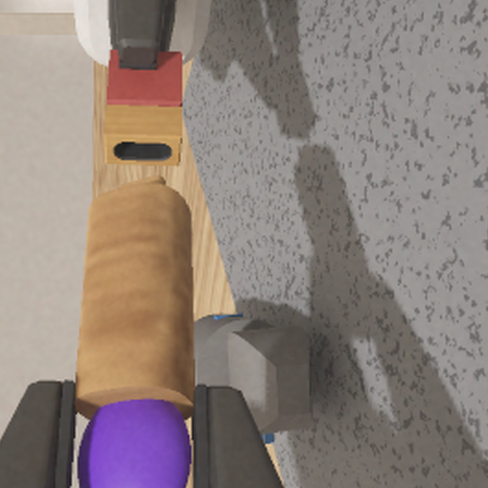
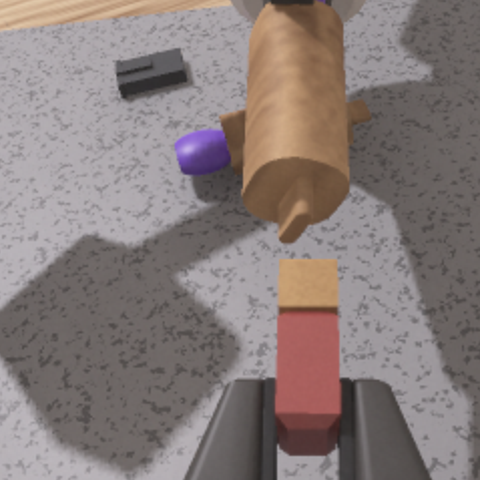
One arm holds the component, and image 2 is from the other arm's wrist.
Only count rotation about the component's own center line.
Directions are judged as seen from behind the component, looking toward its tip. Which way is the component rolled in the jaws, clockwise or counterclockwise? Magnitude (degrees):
25° counterclockwise
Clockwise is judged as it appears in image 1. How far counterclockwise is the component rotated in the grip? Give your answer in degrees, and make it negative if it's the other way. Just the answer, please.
25
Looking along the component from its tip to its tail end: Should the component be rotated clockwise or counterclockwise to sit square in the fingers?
counterclockwise
